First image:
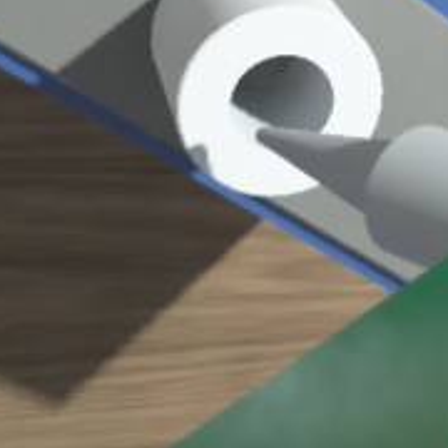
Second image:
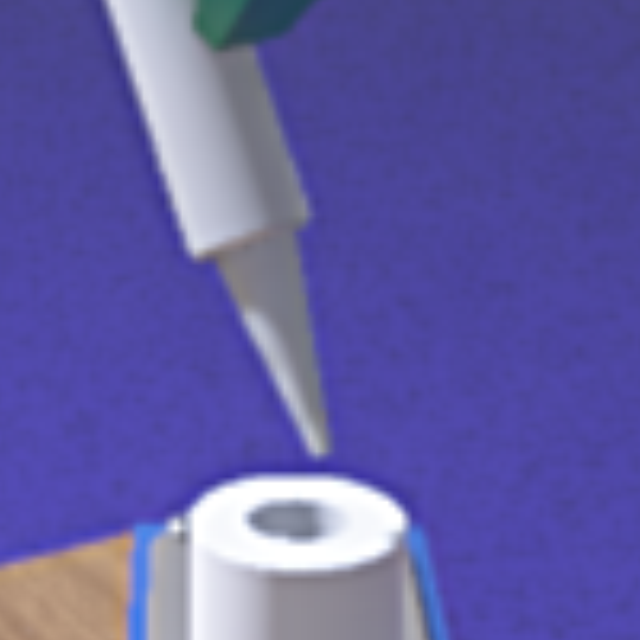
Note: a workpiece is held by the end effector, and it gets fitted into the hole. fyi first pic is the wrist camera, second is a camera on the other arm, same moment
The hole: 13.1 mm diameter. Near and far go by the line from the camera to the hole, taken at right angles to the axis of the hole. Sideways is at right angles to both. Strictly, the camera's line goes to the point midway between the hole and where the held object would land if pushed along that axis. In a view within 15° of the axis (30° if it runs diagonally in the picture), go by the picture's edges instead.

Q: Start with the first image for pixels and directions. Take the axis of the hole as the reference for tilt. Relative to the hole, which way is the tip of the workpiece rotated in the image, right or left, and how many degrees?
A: Left, 25.7 degrees

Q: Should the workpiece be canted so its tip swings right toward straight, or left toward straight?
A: Right

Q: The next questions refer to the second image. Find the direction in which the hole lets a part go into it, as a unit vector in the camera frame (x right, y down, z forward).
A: [0.04, 0.94, 0.33]

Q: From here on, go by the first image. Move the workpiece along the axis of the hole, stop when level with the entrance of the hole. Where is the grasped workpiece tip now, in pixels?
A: (248, 107)

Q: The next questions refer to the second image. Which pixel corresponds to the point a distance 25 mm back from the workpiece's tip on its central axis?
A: (255, 250)

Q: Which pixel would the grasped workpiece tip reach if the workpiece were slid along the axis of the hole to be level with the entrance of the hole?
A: (322, 531)

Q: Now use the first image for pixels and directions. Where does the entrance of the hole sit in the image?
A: (282, 103)

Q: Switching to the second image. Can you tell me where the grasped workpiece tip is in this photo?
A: (323, 453)

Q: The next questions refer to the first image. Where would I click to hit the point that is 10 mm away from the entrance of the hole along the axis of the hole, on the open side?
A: (297, 130)

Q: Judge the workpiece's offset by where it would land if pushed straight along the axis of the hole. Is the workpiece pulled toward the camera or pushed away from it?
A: pulled

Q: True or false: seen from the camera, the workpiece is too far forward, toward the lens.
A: True

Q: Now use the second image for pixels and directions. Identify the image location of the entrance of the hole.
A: (298, 519)

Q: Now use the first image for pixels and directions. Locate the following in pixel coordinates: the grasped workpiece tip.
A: (262, 134)

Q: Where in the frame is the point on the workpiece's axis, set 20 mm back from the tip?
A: (373, 175)

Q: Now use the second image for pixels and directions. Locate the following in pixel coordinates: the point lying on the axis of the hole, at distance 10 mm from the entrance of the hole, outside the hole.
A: (299, 442)
